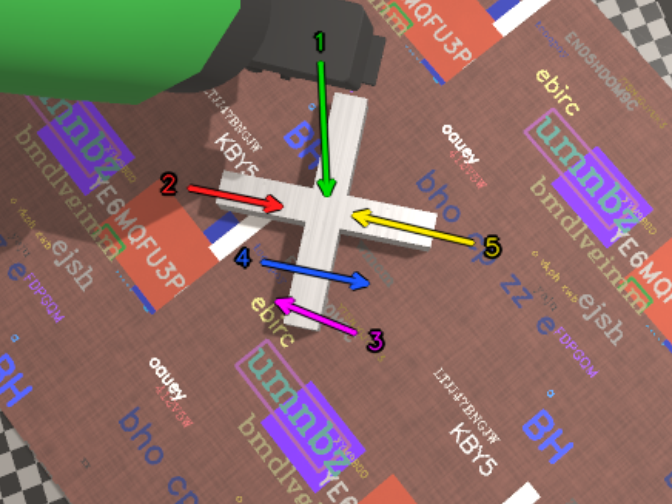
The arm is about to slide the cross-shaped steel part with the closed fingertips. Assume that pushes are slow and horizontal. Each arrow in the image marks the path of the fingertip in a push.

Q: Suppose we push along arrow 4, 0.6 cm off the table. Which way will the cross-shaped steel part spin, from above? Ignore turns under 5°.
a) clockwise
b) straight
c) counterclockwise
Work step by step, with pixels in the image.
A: The push goes from (263, 262) to (365, 283).
In the image, it goes mostly right.
The center of mass is at (327, 211).
The push's line passes below the center of mass.
Pushing right, below the center of mass, turns it counterclockwise.
Answer: c
